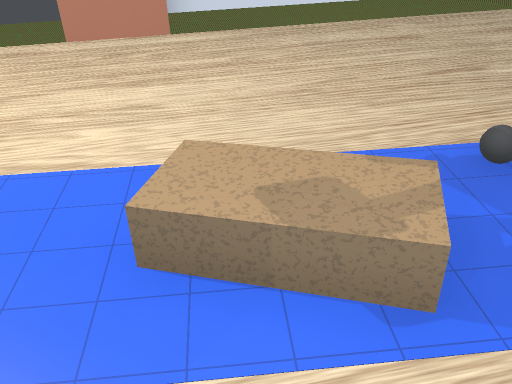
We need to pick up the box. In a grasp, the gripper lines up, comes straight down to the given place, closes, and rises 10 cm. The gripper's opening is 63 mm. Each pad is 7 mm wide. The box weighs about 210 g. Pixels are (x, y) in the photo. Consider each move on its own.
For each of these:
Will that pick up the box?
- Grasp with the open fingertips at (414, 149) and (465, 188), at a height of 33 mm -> No.
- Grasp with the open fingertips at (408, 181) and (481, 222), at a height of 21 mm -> No.
